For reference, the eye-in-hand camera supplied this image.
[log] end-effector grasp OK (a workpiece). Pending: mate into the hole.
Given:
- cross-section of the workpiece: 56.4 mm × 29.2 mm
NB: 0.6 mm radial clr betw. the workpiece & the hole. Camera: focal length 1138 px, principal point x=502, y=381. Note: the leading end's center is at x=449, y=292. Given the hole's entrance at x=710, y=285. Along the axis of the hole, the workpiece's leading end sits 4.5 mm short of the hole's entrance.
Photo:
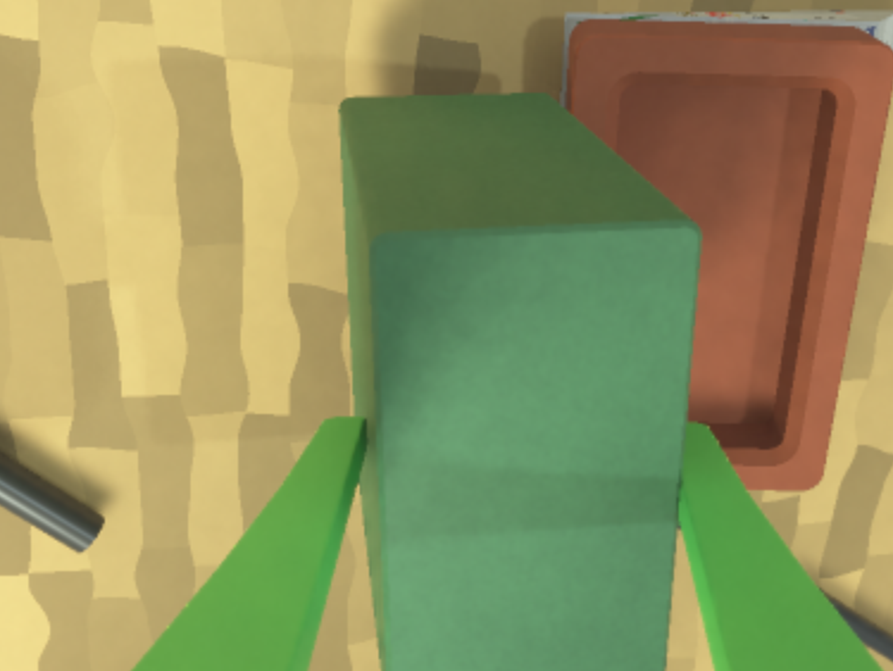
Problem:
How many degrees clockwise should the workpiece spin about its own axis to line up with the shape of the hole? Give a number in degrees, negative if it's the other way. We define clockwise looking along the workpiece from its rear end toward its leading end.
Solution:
+1
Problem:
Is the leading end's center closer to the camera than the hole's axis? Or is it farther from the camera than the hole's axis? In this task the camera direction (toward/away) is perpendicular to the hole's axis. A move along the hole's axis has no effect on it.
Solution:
Closer
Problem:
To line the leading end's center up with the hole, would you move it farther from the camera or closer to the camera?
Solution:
Farther
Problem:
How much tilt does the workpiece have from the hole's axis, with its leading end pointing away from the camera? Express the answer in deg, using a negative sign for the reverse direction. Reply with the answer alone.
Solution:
0
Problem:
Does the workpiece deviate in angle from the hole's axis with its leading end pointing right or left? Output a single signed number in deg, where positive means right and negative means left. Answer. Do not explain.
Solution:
-10
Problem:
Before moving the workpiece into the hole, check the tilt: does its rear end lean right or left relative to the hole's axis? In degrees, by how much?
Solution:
10° right
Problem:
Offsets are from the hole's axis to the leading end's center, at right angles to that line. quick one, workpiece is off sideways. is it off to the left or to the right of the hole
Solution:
to the left
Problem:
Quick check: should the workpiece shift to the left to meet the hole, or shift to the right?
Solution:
It should shift to the right.
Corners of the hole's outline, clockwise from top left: x=622, y=86, x=843, y=92, x=785, y=455, x=595, y=451
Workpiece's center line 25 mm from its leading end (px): x=475, y=359
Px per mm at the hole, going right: 6.8
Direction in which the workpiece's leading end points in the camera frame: [-0.17, -0.41, 0.90]
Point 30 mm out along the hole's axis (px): x=749, y=374
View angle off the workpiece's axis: 21°
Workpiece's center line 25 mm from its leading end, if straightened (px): x=441, y=367
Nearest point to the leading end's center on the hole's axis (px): x=715, y=296
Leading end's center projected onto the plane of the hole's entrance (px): x=450, y=280
